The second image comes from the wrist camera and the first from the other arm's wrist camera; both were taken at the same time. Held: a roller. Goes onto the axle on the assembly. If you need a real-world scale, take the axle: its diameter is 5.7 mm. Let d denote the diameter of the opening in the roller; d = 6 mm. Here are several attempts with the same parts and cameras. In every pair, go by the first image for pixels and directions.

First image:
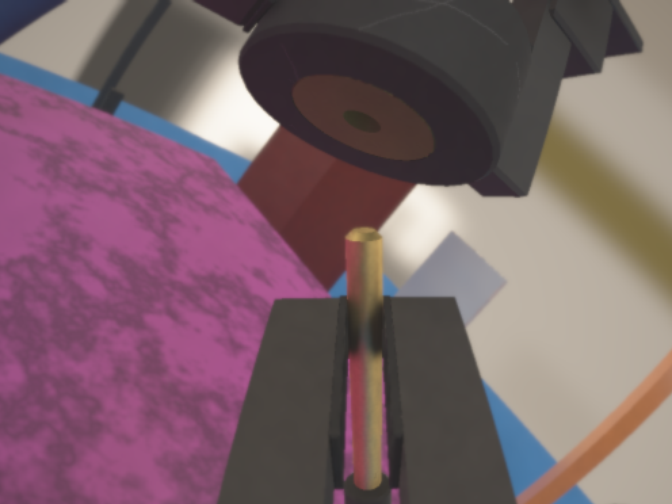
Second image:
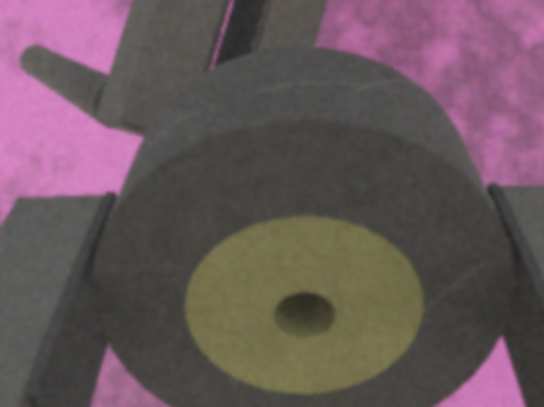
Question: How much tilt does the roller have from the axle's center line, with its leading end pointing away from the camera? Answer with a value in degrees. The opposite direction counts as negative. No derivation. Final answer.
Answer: -26.0
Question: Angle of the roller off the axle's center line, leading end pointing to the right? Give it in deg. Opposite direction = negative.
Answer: -23.2
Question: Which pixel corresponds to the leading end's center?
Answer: (361, 121)
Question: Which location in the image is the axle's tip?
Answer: (363, 230)
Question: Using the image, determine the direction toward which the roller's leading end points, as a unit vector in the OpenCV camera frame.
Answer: [-0.38, 0.93, -0.01]

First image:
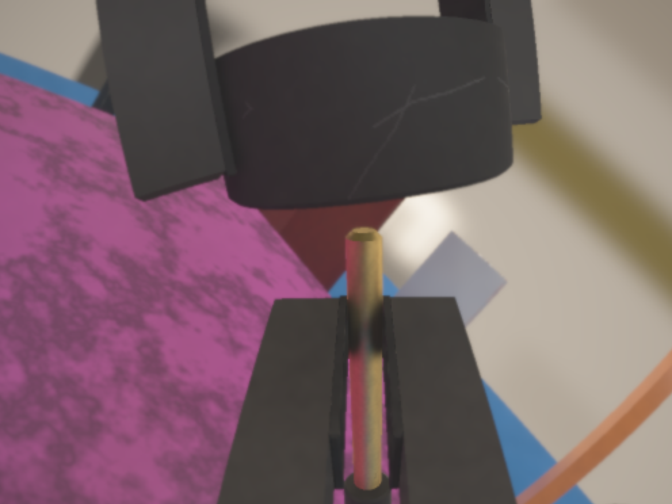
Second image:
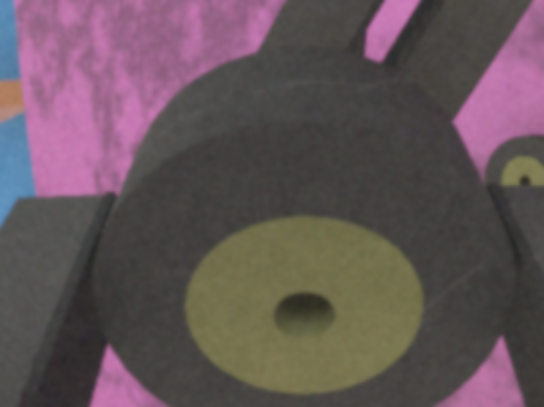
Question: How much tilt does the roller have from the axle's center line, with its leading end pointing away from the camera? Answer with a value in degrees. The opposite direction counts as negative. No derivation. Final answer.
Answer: 4.1
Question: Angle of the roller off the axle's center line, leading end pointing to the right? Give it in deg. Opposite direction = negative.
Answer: 6.5
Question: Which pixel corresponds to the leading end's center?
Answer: (369, 172)
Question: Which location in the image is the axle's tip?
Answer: (363, 230)
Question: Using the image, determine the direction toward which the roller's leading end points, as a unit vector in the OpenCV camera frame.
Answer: [0.13, 0.86, 0.49]

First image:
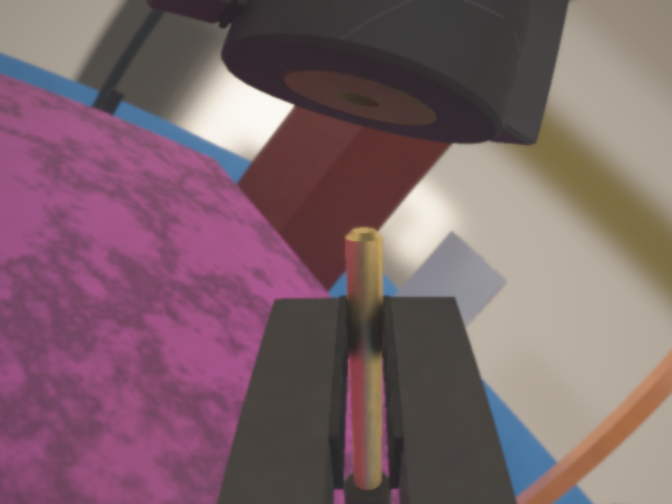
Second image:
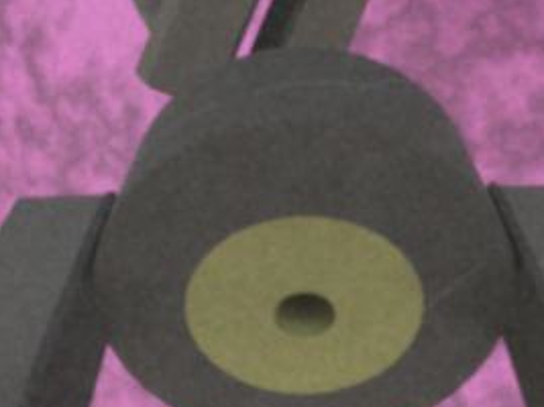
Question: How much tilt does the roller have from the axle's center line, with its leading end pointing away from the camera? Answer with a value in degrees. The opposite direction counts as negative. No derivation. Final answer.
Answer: -10.0
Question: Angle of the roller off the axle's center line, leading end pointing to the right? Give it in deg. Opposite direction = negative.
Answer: -16.7
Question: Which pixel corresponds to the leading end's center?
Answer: (359, 100)
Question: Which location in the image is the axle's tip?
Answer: (363, 230)
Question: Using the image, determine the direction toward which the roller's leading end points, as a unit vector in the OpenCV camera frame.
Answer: [-0.27, 0.93, 0.25]

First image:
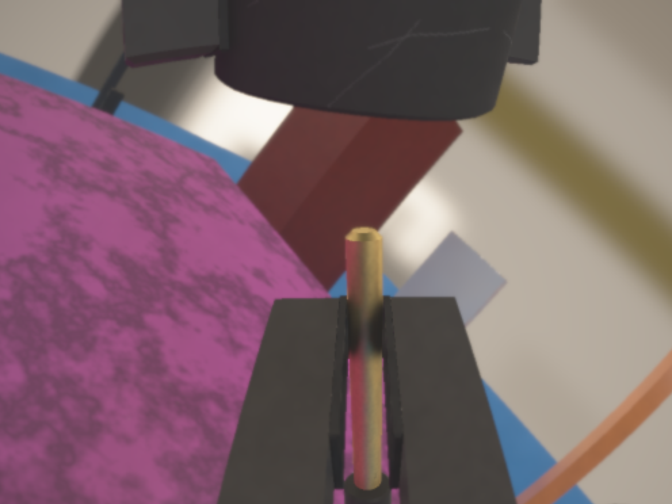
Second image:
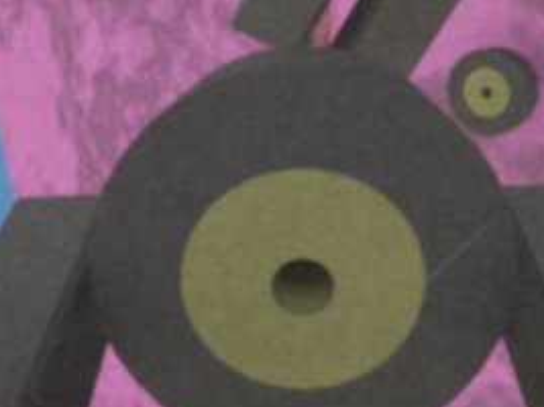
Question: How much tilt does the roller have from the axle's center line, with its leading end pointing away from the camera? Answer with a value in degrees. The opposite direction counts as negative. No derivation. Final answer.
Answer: 19.9
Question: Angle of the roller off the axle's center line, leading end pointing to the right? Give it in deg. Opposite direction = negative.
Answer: -8.4
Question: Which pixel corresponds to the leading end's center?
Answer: (356, 77)
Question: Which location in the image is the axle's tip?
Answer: (363, 230)
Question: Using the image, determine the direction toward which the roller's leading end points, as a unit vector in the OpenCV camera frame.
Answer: [-0.13, 0.70, 0.70]

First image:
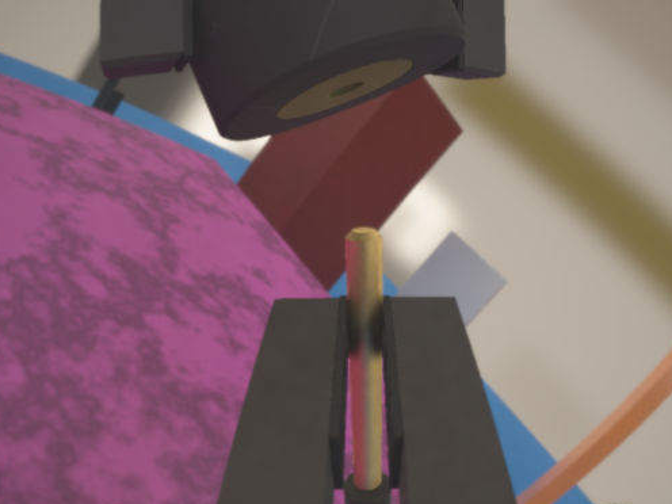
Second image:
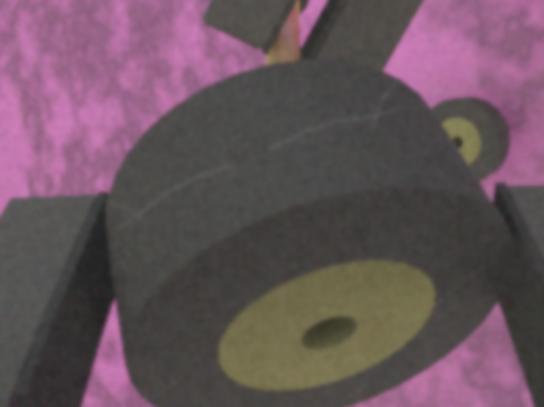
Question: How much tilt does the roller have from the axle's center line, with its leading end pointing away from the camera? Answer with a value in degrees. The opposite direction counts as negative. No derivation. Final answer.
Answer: -5.9
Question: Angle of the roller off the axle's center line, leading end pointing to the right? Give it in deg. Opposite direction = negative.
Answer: 20.9
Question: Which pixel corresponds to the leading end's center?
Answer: (345, 90)
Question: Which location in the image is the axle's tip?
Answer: (363, 230)
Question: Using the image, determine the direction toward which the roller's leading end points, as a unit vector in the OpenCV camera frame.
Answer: [0.37, 0.87, 0.31]

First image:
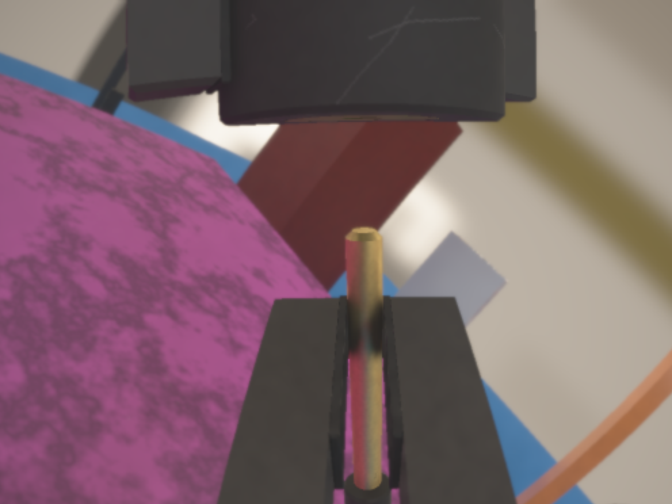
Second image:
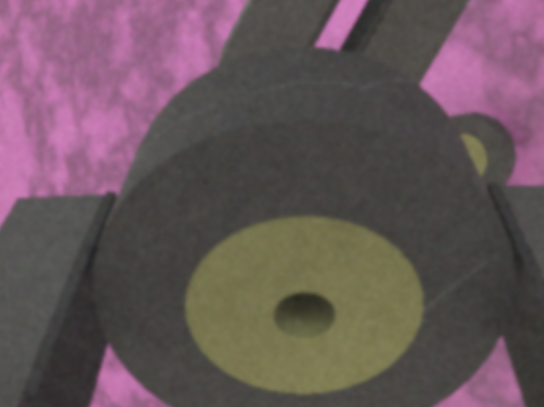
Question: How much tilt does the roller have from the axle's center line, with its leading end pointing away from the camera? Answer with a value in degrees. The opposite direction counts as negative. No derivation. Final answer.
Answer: 0.0
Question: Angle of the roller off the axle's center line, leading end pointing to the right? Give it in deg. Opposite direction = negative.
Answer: 0.0
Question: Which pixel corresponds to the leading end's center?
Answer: (361, 118)
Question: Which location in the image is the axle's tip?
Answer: (363, 230)
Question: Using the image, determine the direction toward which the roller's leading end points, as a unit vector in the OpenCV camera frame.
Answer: [0.02, 0.90, 0.43]
